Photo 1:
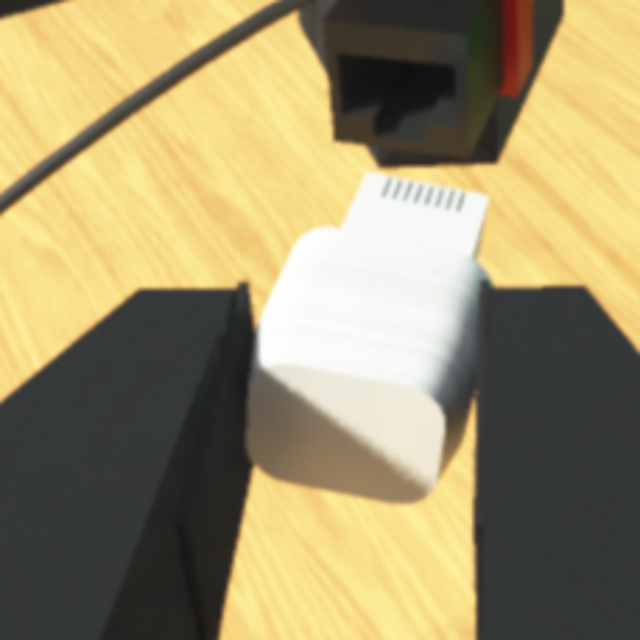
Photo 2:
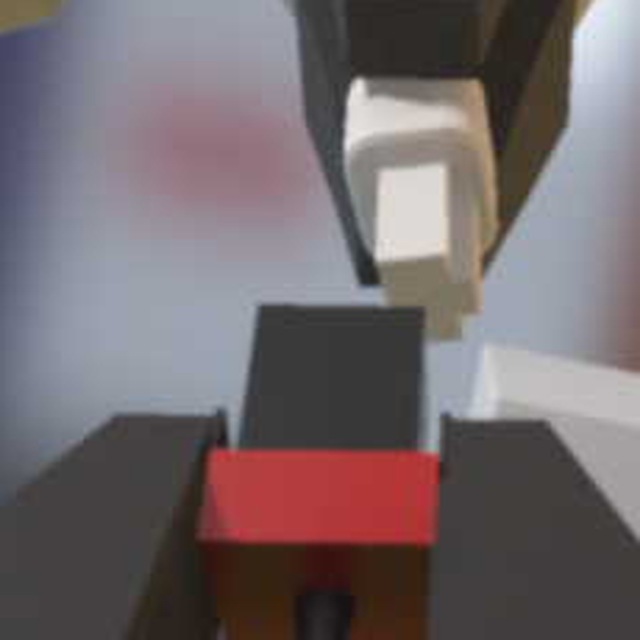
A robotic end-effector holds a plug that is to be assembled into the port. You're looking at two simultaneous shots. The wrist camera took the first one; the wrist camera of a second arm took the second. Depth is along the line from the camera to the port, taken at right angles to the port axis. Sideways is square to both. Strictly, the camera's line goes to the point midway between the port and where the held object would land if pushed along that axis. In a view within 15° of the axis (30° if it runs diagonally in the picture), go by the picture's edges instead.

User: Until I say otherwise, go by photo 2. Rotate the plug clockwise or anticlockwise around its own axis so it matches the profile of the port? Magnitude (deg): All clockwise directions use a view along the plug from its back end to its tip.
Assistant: Anticlockwise, 8.0°
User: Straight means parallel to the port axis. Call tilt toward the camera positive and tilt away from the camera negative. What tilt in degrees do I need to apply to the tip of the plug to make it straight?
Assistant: -4.9°
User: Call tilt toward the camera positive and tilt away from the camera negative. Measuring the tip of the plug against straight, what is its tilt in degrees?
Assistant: +4.9°
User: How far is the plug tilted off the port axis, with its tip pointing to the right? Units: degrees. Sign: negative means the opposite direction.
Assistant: 1.4
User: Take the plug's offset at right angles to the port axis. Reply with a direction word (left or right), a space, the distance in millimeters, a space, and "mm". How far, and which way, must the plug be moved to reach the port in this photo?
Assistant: left 6.3 mm
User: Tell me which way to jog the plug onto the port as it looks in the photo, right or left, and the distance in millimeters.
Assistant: Left, 6.3 millimeters
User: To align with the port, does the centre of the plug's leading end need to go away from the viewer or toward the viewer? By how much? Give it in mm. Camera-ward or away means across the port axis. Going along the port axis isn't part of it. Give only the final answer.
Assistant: Toward, 5.4 mm
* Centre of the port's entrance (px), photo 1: [397, 90]
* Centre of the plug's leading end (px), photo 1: [424, 212]
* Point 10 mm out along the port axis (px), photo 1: [366, 141]
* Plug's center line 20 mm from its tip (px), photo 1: [378, 338]
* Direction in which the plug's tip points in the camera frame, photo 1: [0.13, -0.56, 0.82]
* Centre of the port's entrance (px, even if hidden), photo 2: [347, 360]
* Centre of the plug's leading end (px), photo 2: [420, 303]
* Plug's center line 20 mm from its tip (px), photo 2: [422, 172]
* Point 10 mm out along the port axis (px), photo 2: [355, 275]
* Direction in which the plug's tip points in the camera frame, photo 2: [0.04, 0.73, -0.68]
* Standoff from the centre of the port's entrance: 12.1 mm
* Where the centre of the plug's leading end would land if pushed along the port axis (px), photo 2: [415, 403]
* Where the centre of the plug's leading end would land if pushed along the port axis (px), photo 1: [456, 146]
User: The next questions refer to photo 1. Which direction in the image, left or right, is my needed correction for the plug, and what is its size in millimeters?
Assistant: Left, 7.9 mm
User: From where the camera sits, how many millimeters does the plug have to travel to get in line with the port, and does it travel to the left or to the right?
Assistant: 7.9 mm, to the left
